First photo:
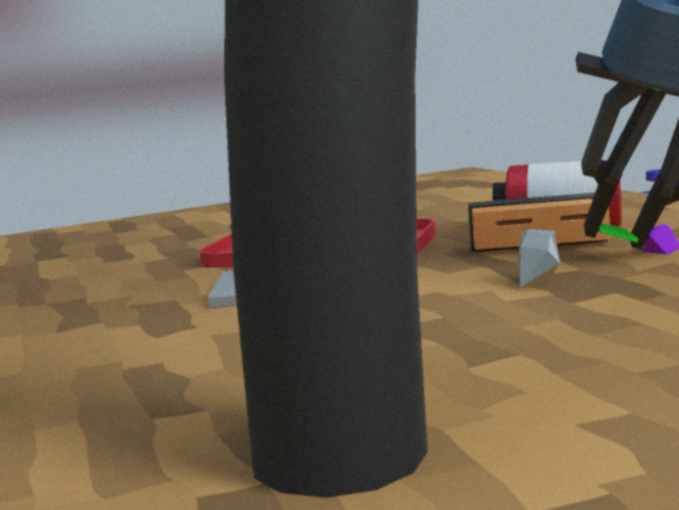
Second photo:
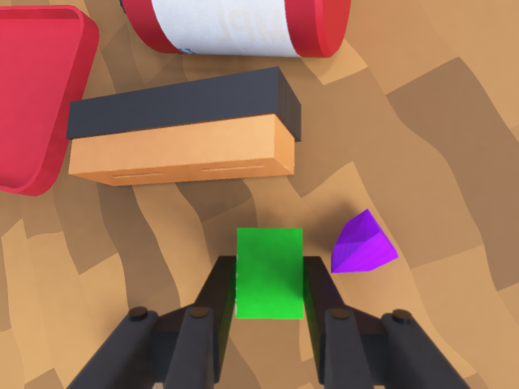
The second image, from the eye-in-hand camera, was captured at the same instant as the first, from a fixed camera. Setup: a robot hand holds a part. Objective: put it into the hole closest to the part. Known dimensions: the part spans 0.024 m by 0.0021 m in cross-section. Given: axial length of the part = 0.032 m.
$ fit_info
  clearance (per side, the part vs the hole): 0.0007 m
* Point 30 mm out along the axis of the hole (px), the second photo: x=228, y=245
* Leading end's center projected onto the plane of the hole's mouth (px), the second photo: x=270, y=167
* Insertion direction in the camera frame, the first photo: [0.07, -0.22, 0.97]
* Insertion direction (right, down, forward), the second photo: [0.02, -0.98, 0.18]
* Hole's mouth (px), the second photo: x=231, y=167
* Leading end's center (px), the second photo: x=269, y=228
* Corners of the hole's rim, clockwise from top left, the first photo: x=560, y=216, x=597, y=213, x=597, y=218, x=560, y=221
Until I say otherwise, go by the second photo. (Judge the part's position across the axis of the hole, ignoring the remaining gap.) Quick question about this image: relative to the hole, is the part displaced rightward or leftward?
It's displaced rightward.
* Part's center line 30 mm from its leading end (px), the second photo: x=269, y=312
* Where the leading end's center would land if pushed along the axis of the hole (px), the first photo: x=601, y=219
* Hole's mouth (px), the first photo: x=579, y=217
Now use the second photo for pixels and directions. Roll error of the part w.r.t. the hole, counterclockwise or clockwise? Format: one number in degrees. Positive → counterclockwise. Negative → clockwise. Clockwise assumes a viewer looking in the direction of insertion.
-19
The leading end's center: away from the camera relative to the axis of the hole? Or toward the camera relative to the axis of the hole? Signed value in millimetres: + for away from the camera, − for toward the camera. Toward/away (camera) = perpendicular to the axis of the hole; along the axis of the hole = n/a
-3
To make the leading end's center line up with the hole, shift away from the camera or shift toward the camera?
Away
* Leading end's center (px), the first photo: x=608, y=226
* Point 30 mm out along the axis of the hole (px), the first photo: x=587, y=225
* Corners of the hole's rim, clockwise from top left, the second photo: x=200, y=168, x=260, y=164, x=263, y=166, x=204, y=171
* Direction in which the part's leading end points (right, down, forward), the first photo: [0.07, -0.23, 0.97]
